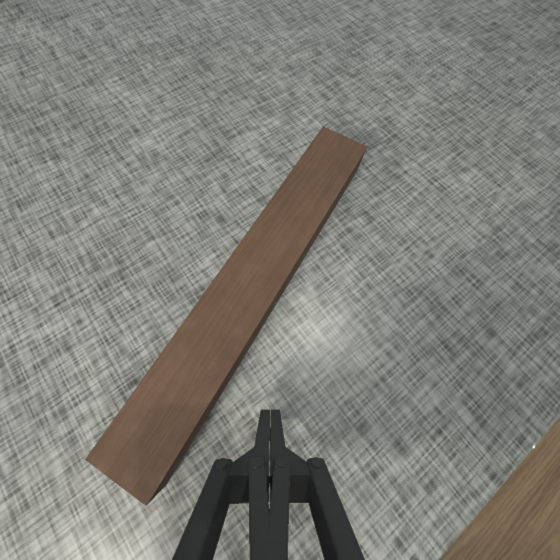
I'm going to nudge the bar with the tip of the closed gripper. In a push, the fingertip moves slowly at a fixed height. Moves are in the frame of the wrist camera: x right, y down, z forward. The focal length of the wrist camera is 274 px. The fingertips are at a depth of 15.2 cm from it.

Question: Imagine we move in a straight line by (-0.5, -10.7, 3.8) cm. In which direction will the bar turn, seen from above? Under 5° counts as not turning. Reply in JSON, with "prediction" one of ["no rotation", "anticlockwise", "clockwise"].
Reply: {"prediction": "no rotation"}

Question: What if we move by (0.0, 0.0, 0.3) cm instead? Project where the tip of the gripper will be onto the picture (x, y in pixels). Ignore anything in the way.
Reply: (270, 419)

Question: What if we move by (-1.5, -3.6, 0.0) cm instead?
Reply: (242, 356)

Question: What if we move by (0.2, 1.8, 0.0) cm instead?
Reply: (274, 454)

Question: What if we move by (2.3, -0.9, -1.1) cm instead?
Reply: (314, 414)
